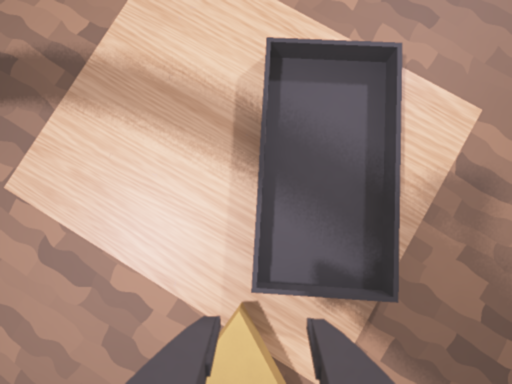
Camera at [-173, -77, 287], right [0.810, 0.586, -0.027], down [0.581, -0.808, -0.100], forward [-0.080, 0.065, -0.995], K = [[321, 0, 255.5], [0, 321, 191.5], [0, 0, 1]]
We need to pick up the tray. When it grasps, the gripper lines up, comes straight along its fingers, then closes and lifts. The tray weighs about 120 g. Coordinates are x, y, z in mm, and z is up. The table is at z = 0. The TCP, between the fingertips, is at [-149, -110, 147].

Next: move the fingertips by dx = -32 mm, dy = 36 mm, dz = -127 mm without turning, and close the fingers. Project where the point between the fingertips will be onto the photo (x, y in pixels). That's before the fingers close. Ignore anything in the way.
[258, 215]

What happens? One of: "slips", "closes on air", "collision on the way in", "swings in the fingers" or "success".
success
